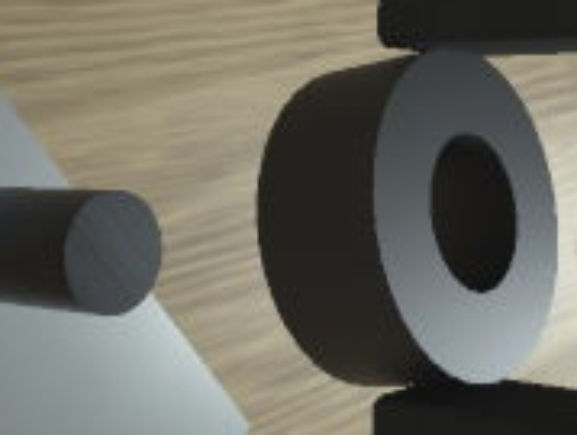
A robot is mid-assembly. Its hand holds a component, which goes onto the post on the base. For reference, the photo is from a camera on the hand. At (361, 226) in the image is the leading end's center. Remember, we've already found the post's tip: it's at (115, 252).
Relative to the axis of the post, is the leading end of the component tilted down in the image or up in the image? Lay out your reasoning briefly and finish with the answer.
Leading end at (361, 226)
10 mm back along its center line: (454, 214)
If it were straight, that would be at (454, 230)
The difference has a component of 15.6 px up in the image
At about 11.8 px/mm, that's 15.6 / 11.8 = 1.3 mm
Its back end leans asin(1.3 / 10) = 7° that way, so its leading end points down in the image
Answer: Down

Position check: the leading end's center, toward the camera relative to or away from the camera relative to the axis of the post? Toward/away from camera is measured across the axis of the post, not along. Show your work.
Leading end at (361, 226), post at (115, 252)
Gap along the axis ≈ 29.0 mm
Pushed straight on, it lands at (141, 216)
Its miss has a component of 23.1 px away from the camera
Scale that way ≈ 7.39 px/mm
Offset = 23.1 / 7.39 = 3.1 mm
Answer: Away
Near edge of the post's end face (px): (64, 250)
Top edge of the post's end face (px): (120, 190)
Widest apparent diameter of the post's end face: 127 px
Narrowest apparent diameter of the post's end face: 97 px
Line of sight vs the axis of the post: 41 degrees
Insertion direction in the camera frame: [-0.80, 0.01, 0.60]
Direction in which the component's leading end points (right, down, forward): [-0.79, 0.14, 0.59]
